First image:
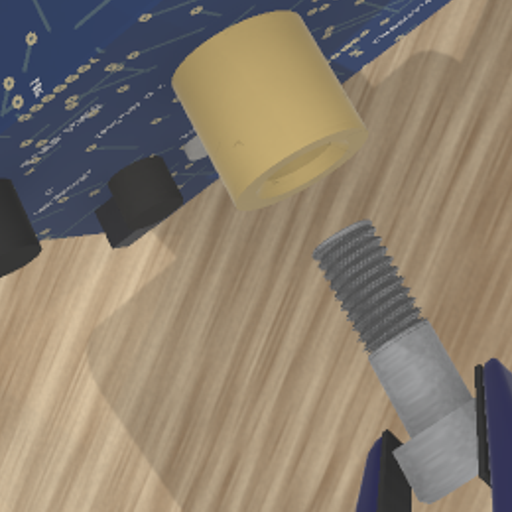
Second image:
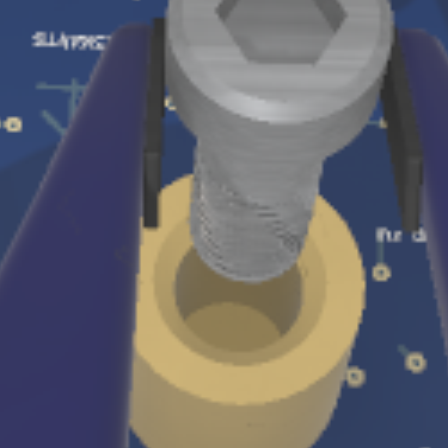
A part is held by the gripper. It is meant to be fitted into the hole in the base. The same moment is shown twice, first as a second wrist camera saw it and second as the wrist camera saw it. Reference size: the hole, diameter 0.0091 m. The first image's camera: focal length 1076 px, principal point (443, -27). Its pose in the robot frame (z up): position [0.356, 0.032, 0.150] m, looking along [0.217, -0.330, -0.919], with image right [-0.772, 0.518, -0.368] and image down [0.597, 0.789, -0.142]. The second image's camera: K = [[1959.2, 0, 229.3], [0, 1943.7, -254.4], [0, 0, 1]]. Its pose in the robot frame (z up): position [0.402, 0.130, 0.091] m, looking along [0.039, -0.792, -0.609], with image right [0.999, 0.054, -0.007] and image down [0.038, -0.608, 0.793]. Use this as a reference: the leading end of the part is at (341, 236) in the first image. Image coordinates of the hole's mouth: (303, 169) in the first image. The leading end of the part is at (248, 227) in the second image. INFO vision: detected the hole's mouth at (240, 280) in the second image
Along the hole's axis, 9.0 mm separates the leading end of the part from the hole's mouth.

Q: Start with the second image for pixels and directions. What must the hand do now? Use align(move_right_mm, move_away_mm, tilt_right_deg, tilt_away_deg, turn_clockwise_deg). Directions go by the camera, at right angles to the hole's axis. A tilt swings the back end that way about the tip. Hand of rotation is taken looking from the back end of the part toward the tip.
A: align(0.0, 0.0, 0, 0, 0)
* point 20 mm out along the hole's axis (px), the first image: (389, 323)
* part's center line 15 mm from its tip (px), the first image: (407, 356)
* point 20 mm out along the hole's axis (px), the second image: (259, 154)
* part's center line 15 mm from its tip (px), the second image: (263, 125)
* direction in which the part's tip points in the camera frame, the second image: [-0.06, 0.61, 0.79]
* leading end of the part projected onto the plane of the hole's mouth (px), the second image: (240, 280)
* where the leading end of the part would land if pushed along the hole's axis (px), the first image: (303, 169)
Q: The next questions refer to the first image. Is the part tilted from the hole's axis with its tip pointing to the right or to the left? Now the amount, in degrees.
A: 0 degrees
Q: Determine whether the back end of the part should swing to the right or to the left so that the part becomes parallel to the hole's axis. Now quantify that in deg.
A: 0 degrees
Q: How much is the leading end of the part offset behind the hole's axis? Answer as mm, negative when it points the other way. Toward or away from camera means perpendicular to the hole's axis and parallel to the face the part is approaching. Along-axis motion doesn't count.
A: 0.0
